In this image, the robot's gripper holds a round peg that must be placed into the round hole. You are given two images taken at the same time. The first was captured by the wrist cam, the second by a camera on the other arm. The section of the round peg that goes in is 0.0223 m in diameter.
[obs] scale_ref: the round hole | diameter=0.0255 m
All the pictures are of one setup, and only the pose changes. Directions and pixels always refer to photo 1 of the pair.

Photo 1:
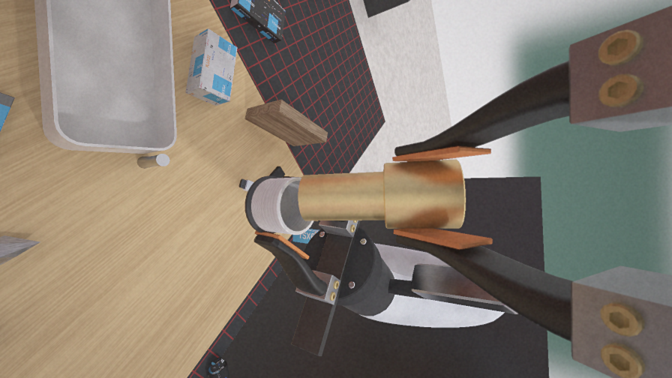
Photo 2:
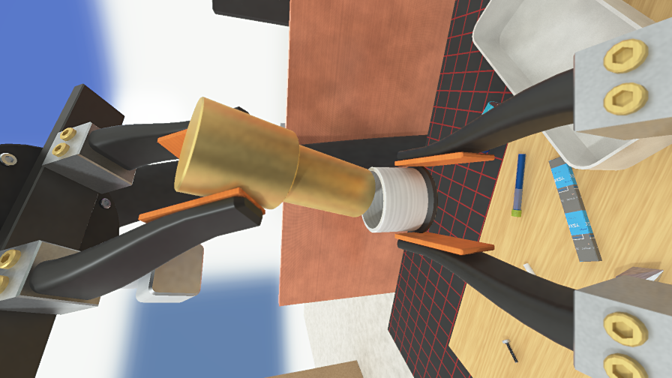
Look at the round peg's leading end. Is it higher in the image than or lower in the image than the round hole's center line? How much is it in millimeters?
Higher, 4.0 mm
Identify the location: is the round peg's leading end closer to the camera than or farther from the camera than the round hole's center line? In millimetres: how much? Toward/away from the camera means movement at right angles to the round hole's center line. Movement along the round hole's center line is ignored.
Closer, 0.7 mm
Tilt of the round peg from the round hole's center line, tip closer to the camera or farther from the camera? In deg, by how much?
Closer, 23°
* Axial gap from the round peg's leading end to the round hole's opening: 5.3 mm

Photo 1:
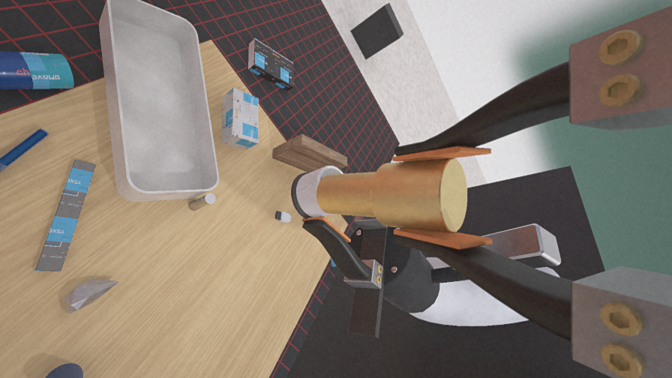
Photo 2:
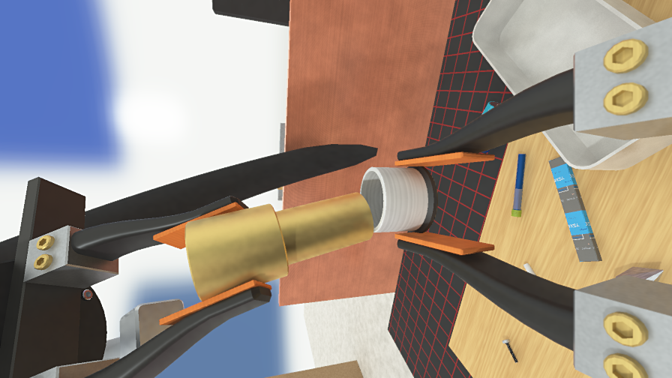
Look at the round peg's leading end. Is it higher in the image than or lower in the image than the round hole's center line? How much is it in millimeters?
Lower, 2.4 mm
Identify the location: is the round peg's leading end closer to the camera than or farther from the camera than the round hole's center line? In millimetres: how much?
Closer, 8.8 mm
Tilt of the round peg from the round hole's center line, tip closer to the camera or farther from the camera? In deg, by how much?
Farther, 4°
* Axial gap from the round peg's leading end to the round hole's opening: 2.9 mm

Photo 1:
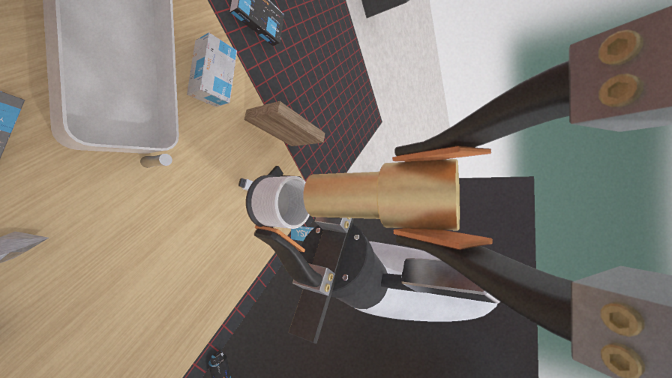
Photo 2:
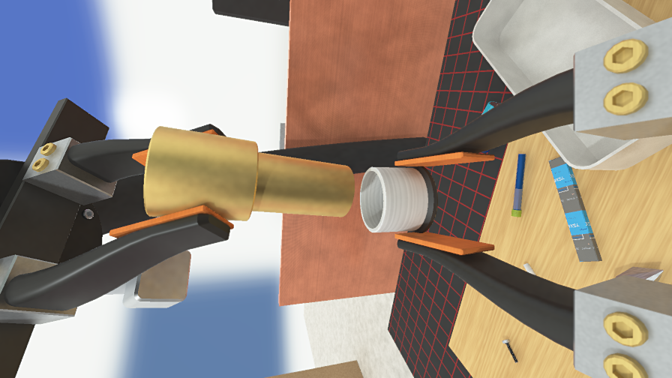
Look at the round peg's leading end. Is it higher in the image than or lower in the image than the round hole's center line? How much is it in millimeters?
Higher, 3.7 mm
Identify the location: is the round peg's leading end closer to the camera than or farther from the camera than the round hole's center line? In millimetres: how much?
Farther, 1.0 mm
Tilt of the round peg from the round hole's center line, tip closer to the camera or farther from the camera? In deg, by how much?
Closer, 11°
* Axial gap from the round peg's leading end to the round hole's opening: 12.9 mm
